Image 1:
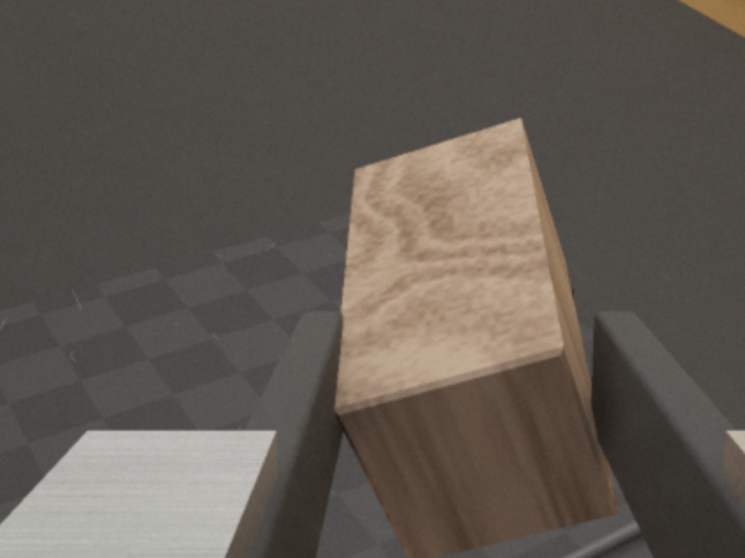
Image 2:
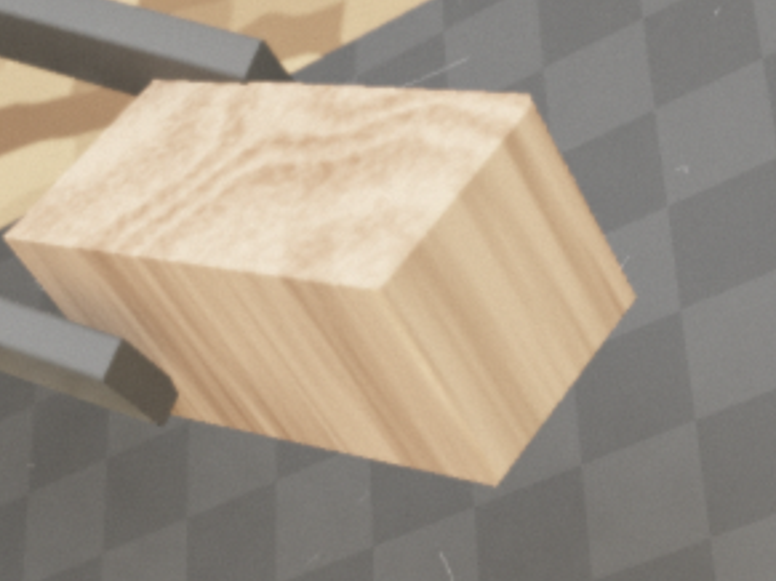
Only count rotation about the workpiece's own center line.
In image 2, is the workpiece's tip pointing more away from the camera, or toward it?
toward
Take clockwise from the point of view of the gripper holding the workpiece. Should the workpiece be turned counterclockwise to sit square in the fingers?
no
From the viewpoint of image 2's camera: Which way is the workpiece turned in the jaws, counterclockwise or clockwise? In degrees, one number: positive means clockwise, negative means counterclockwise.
18.8
